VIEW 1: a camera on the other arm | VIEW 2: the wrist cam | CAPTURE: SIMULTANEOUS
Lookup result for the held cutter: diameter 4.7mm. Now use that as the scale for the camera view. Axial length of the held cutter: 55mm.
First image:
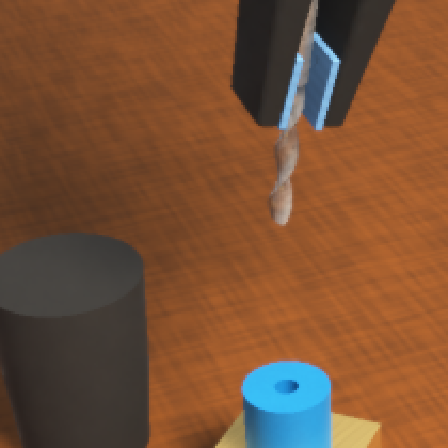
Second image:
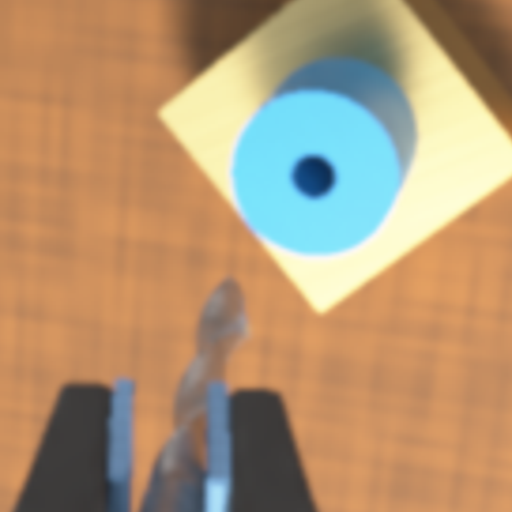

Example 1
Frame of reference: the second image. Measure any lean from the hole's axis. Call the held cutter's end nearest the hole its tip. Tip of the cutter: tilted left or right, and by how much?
Left by 4°

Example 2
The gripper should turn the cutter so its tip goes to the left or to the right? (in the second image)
So the tip goes to the right.

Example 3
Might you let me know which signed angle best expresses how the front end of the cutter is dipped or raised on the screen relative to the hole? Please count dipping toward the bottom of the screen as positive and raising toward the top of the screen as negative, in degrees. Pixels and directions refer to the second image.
-10°

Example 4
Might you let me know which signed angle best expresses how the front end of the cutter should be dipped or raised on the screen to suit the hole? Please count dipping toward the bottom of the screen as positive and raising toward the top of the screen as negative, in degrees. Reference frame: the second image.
+10°

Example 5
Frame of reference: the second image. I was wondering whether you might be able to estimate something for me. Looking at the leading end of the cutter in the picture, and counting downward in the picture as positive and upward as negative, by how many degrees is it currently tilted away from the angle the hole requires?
-10°
